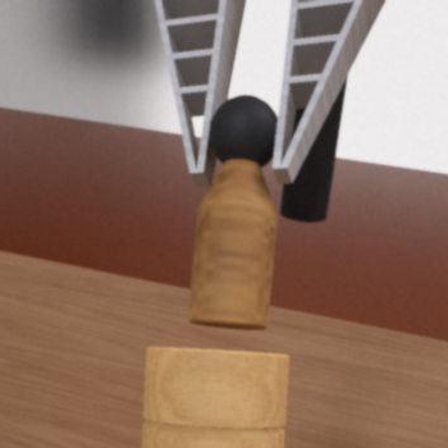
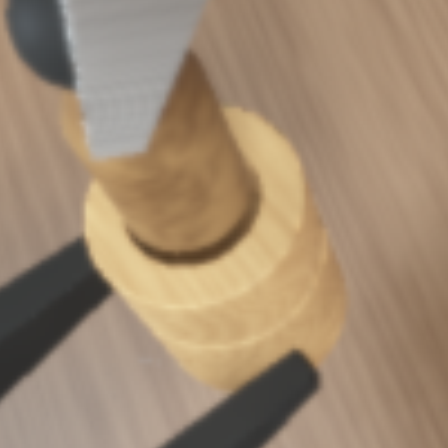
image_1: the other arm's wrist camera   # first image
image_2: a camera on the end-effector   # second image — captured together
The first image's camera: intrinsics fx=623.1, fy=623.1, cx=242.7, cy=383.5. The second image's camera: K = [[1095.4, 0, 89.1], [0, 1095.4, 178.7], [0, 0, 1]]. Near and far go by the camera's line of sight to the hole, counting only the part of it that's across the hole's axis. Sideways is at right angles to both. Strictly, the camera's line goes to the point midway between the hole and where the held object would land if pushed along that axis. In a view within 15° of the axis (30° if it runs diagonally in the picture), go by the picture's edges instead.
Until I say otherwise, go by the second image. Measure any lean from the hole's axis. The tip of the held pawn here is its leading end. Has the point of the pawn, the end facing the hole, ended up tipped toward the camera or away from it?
Away from it
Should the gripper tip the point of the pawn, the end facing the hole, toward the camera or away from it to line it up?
Toward the camera
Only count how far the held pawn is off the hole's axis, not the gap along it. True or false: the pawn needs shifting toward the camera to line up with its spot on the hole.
False
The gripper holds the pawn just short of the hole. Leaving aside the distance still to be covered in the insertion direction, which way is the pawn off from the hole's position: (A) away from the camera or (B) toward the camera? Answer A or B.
B
